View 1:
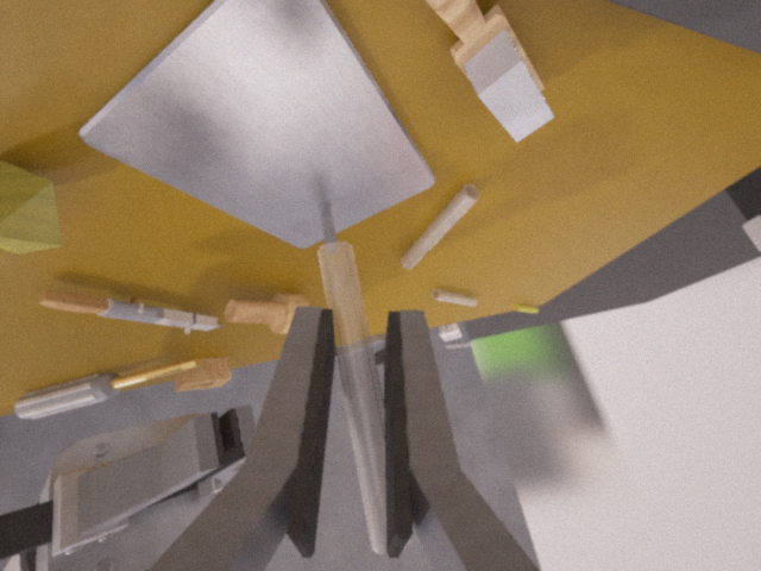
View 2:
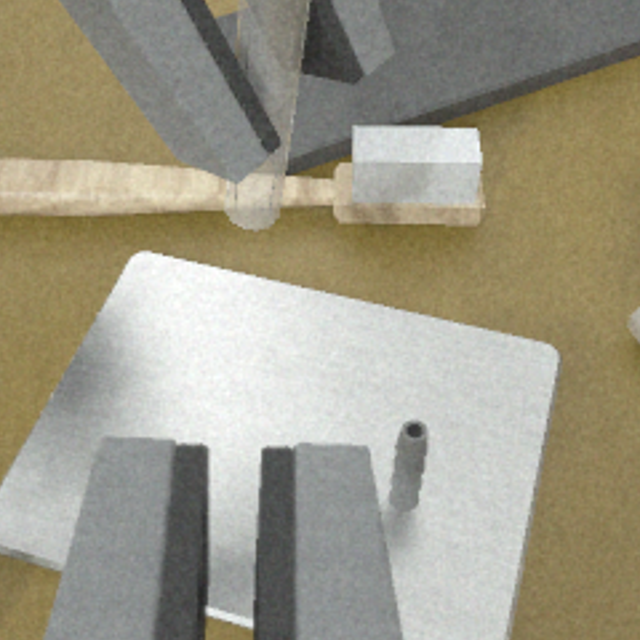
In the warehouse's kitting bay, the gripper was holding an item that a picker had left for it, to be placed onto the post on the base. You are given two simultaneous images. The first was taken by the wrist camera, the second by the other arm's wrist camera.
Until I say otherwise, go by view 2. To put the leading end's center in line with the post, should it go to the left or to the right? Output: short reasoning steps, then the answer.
Leading end at (252, 209), post at (414, 430)
Gap along the axis ≈ 15.8 mm
Pushed straight on, it lands at (257, 292)
Its miss has a component of 162.3 px to the left
Scale that way ≈ 7.5 px/mm
Offset = 162.3 / 7.5 = 21.6 mm
=> right
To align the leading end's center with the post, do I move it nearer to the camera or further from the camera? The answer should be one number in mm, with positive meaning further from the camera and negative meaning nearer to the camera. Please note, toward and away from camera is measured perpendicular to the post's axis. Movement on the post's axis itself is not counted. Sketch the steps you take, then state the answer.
View 2: leading end at (252, 209), post at (414, 430)
View 1: leading end at (334, 247), post at (332, 250)
Let g be the gap along the axis, d the offset away from view 2's camera, and s the offset to the right in view 2
s ≈ -21.6 mm
In view 2 it looks 24.4 mm out along the axis: 0.57 g + 0.81 d + 0.13 s = 24.4
In view 1 it looks -0.6 mm out along the axis: 0.88 g - 0.33 d + 0.33 s = -0.6
Solving: g = 15.8 mm, d = 22.4 mm
=> -22.4
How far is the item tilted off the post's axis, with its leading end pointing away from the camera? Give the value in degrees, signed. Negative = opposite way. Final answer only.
6
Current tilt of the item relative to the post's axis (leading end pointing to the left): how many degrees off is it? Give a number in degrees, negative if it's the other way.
7
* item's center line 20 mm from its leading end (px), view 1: (353, 344)
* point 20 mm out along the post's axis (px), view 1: (343, 311)
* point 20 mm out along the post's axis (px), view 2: (431, 329)
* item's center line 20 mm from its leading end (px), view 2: (264, 92)
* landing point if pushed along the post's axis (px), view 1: (322, 185)
